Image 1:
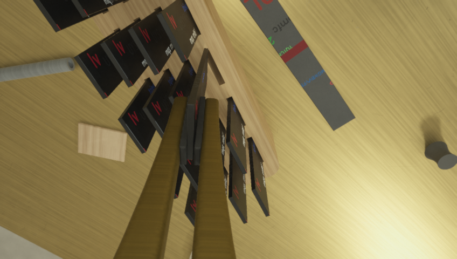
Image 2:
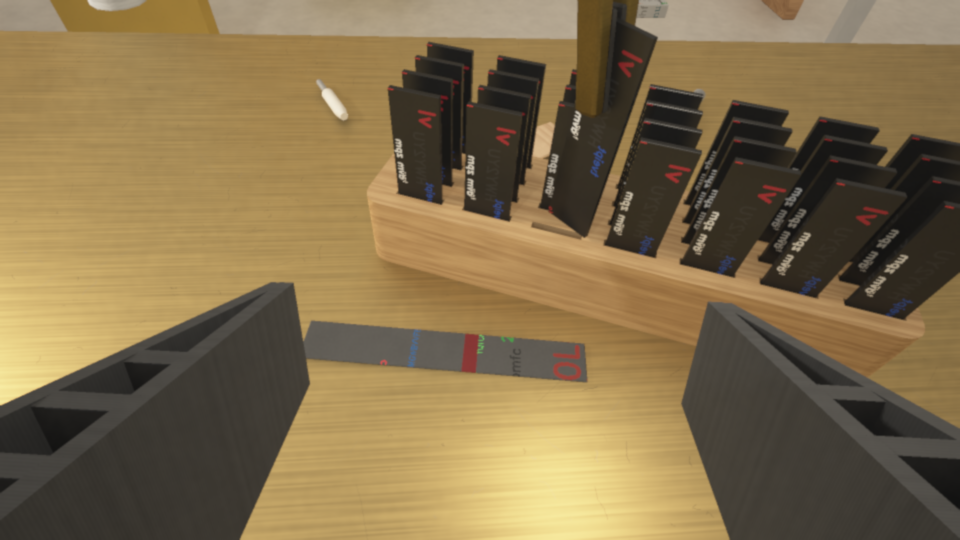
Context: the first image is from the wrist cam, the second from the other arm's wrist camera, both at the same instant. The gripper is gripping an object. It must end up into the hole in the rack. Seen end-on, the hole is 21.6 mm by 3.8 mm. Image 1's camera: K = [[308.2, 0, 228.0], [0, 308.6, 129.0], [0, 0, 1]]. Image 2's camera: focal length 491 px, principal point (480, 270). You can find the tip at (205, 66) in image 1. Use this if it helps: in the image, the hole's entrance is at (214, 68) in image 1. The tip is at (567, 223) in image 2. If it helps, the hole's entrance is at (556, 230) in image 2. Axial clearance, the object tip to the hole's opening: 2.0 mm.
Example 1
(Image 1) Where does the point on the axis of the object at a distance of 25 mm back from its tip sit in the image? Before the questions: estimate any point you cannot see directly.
(202, 79)
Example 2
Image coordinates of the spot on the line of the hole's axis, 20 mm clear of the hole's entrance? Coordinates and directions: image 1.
(212, 80)
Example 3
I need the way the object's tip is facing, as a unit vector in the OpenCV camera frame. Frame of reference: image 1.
[-0.01, -0.44, 0.90]
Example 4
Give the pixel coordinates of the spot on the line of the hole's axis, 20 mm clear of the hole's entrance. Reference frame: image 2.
(564, 193)
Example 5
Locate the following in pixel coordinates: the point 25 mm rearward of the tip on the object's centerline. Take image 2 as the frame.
(581, 178)
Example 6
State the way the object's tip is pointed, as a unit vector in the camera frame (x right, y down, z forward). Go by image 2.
[-0.07, 0.62, 0.78]
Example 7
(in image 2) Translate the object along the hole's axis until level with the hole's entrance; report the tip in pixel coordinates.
(566, 227)
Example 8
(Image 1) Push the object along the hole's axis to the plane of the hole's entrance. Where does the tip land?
(205, 65)
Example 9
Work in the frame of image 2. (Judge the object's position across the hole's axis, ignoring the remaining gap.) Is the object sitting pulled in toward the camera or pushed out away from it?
Pushed out away from the camera, 3 mm.
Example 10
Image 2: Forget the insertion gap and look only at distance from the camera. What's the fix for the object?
Move it toward the camera.
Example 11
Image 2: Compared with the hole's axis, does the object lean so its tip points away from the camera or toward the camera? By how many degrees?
2.6 deg away
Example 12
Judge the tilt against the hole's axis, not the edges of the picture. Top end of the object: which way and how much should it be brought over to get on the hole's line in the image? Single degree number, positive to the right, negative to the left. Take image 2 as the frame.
-2.0°
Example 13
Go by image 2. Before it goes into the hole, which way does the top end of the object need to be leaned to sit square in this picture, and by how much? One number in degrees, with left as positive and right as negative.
2.0°
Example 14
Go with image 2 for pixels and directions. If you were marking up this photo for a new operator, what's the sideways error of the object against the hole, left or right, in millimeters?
Right, 4 mm
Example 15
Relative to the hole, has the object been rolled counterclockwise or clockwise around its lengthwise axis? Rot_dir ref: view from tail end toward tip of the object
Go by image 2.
Clockwise
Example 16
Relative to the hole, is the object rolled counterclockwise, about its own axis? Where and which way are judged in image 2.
No
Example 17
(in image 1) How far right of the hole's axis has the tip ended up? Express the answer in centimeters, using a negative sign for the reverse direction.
-0.5
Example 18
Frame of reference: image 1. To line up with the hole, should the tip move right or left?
Right
